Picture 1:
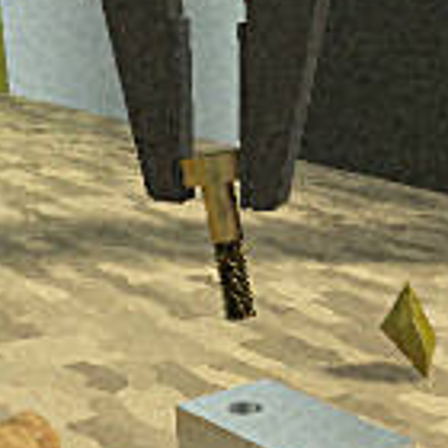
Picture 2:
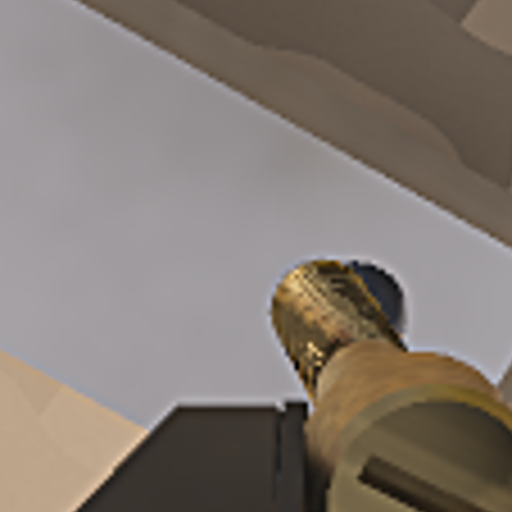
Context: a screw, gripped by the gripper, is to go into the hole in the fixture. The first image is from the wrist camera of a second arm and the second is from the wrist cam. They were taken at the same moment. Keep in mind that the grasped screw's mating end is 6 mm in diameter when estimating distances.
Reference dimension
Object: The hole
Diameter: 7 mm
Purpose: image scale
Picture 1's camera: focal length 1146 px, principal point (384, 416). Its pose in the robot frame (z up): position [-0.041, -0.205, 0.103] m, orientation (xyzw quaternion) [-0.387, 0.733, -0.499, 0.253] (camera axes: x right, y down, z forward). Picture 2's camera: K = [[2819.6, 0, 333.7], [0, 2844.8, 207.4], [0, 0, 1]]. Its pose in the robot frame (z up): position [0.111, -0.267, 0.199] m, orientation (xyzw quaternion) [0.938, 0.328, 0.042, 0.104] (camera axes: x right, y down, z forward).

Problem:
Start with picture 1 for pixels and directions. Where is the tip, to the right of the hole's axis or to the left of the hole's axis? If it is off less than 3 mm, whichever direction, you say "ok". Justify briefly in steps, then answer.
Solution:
Tip at (240, 317), hole at (244, 408)
Gap along the axis ≈ 20.2 mm
Pushed straight in, it lands at (244, 420)
Its miss has a component of 0.6 px left
Scale that way ≈ 5.26 px/mm
Offset = 0.6 / 5.26 = 0.1 mm
Answer: ok

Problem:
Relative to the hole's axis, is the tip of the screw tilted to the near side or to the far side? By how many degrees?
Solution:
7° to the near side

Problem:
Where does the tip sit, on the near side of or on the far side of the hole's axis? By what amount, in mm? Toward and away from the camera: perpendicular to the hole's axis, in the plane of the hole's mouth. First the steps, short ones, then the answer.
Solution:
Picture 1: tip at (240, 317), hole at (244, 408)
Picture 2: tip at (319, 307), hole at (354, 314)
Let g be the gap along the axis, d the offset away from picture 1's camera, and s the offset to the right in picture 1
s ≈ -0.1 mm
In picture 1 it looks 16.5 mm out along the axis: 0.93 g + 0.37 d = 16.5
In picture 2 it looks -0.5 mm out along the axis: 0.26 g + 0.91 d + 0.32 s = -0.5
Solving: g = 20.2 mm, d = -6.3 mm
Answer: 6.3 mm to the near side

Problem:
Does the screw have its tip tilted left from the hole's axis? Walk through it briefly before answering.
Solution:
Tip at (240, 317)
20 mm back along its center line: (221, 207)
If it were straight, that would be at (237, 208)
The difference has a component of 15.5 px left
At about 5.71 px/mm, that's 15.5 / 5.71 = 2.7 mm
Its tail end leans asin(2.7 / 20) = 8° that way, so its tip points right
Answer: No
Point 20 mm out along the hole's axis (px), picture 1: (241, 309)
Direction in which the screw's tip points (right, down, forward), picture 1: [0.14, 0.95, 0.27]
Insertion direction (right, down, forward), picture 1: [-0.02, 0.93, 0.37]
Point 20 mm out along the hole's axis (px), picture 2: (360, 403)
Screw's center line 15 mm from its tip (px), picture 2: (370, 395)
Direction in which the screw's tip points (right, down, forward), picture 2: [-0.19, -0.28, 0.94]
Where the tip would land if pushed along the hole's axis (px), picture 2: (317, 226)

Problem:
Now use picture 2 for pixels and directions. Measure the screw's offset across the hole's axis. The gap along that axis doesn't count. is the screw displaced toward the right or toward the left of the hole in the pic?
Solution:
toward the left

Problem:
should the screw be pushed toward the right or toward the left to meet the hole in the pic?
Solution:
toward the right

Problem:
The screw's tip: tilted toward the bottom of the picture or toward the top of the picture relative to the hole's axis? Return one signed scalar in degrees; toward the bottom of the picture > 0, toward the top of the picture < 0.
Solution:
-3
